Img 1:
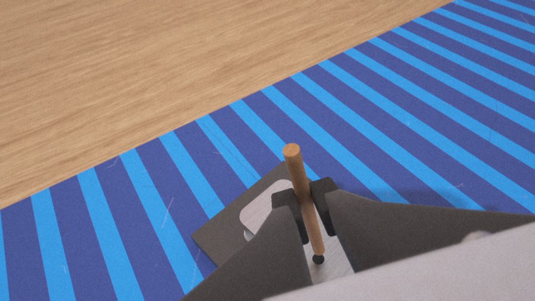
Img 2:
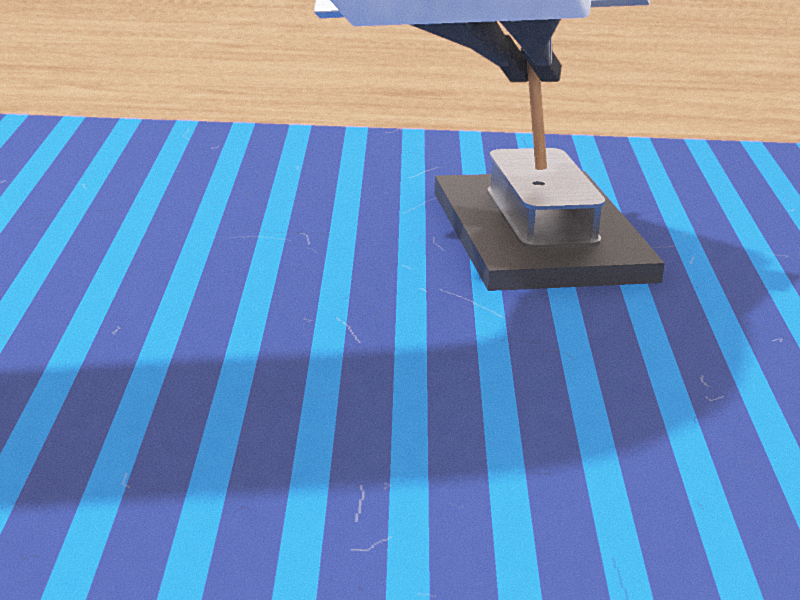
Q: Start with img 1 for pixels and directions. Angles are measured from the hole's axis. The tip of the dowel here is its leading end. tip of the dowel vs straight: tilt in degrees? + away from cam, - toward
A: +3.0°

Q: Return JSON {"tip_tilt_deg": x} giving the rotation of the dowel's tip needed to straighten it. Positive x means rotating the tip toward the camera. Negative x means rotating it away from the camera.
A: {"tip_tilt_deg": 3.0}

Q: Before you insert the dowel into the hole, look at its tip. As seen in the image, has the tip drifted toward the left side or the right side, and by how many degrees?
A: The right side, 8.8 degrees

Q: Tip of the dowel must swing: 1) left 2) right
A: 1

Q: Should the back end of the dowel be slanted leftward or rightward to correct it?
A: It should be slanted rightward.

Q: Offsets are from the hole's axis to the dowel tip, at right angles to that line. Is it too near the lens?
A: No

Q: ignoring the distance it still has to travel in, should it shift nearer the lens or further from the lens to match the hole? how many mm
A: nearer the lens, 1.0 mm

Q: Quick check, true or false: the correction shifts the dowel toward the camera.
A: True
